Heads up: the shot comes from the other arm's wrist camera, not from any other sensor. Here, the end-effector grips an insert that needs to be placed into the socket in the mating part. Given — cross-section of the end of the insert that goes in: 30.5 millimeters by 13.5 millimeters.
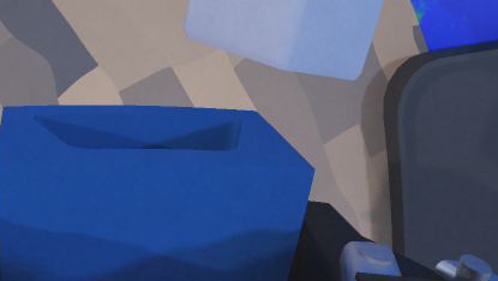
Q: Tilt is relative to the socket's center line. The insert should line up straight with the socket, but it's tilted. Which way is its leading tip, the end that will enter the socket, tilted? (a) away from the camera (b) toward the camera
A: b
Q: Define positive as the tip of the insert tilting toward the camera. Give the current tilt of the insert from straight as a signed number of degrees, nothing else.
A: 2
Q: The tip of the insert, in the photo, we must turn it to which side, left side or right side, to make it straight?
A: right
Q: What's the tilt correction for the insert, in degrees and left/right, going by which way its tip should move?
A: 8° right
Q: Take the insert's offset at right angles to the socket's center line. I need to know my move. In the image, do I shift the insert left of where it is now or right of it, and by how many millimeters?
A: Left of it, 17.9 mm
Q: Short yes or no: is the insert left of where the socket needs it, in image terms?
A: No
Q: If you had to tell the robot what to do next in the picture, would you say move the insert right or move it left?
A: I'd say move it left.
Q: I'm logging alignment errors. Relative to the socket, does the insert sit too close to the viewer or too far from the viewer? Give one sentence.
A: It sits too far from the viewer.
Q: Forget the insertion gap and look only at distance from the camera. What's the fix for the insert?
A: Move it toward the camera.
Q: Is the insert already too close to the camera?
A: No
